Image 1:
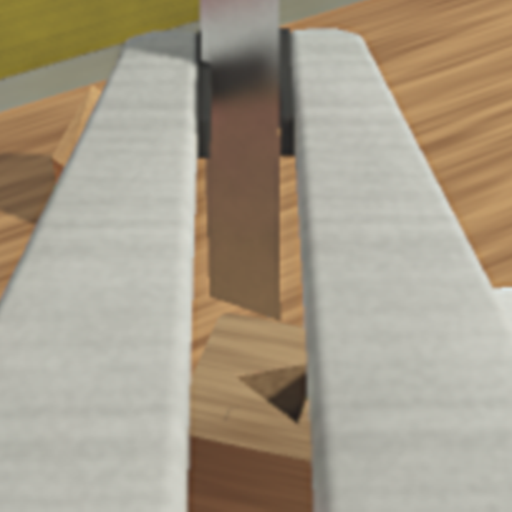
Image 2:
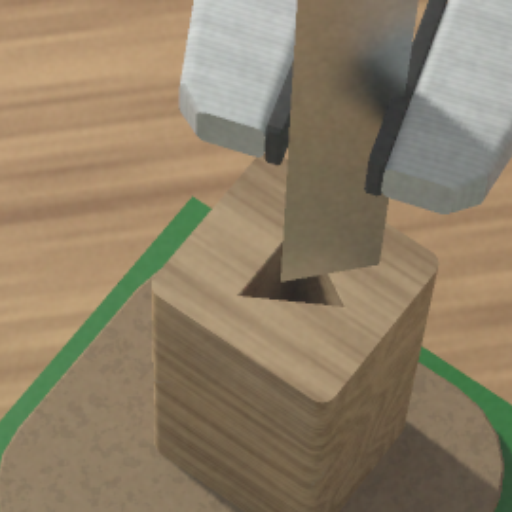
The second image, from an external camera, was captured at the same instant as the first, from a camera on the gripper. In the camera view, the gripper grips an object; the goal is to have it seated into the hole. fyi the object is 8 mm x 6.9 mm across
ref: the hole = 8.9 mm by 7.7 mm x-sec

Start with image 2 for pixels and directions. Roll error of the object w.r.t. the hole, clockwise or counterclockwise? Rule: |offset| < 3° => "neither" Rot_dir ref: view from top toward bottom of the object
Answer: counterclockwise
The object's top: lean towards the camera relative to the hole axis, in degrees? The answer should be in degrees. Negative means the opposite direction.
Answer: +3
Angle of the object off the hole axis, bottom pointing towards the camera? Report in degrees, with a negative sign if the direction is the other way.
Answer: -3
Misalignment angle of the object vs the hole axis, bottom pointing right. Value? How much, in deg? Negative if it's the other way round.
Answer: +1
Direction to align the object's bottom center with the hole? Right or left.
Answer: left
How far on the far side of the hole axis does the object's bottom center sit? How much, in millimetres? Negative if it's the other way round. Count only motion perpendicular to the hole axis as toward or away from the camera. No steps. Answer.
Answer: -2.8
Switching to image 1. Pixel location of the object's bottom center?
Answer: x=256, y=295
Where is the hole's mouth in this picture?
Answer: x=284, y=386
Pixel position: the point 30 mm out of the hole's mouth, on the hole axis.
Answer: x=284, y=144
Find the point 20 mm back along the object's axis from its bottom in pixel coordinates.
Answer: x=253, y=123
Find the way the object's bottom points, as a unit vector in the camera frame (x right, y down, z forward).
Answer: [0.00, 0.91, 0.42]
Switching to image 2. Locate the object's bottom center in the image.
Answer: x=324, y=247
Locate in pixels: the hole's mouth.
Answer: x=295, y=273
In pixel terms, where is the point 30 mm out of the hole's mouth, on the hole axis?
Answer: x=314, y=76
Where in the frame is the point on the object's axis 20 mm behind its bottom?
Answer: x=335, y=126
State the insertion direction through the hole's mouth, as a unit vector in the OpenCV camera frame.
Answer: [0.02, 0.36, 0.93]
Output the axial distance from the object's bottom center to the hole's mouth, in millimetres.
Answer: 10.0
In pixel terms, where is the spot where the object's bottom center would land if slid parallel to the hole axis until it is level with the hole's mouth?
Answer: x=317, y=305
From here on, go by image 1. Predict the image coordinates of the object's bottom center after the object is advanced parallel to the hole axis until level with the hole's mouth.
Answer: x=256, y=370
